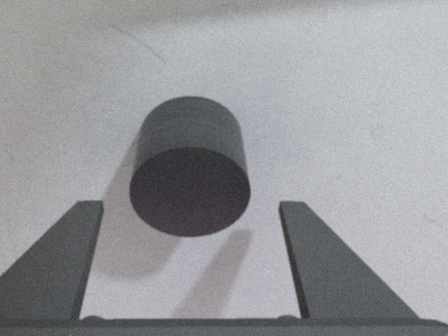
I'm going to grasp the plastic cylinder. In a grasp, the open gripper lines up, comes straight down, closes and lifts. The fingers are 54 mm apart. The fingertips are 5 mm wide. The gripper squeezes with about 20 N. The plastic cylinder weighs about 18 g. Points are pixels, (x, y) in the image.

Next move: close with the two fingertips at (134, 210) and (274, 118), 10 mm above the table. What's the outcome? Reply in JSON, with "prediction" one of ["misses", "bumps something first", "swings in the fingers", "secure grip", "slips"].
{"prediction": "secure grip"}
